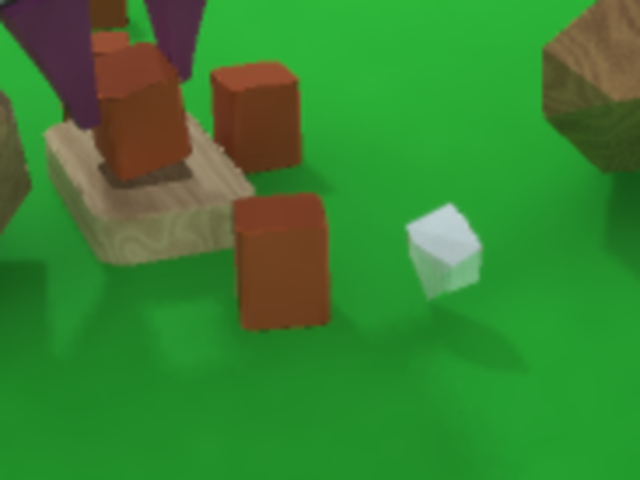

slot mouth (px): x=145, y=170
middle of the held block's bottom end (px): x=143, y=149
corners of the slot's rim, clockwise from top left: x=93, y=162, x=175, y=150, x=197, y=178, x=113, y=191
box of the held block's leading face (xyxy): [93, 118, 195, 182]
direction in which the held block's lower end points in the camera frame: [0.07, 0.79, 0.61]
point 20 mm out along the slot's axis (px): x=140, y=104
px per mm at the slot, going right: 3.5
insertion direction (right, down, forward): [0.01, 0.92, 0.38]
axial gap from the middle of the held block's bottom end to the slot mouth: 6 mm
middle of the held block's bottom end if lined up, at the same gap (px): x=143, y=149
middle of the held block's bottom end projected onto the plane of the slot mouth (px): x=145, y=170
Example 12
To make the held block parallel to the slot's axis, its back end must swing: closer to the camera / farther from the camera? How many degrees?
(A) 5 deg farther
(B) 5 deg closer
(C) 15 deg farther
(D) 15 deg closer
C
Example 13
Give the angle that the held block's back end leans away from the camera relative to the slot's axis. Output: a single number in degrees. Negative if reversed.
-15
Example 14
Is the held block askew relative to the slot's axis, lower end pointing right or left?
right
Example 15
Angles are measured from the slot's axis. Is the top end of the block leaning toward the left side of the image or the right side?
Left side
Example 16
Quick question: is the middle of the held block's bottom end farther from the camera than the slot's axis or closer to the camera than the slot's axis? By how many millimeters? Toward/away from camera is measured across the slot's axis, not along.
Hard to tell from this view: somewhere between 9 mm closer and 3 mm farther. A closer look or another angle would help.
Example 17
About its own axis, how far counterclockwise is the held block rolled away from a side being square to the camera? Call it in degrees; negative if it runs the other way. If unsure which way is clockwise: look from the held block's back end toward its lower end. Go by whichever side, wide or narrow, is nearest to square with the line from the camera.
16
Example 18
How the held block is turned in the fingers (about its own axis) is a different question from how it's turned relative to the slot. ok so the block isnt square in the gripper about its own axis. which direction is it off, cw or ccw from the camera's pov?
cw
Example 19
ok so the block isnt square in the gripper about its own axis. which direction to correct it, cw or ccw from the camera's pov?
ccw
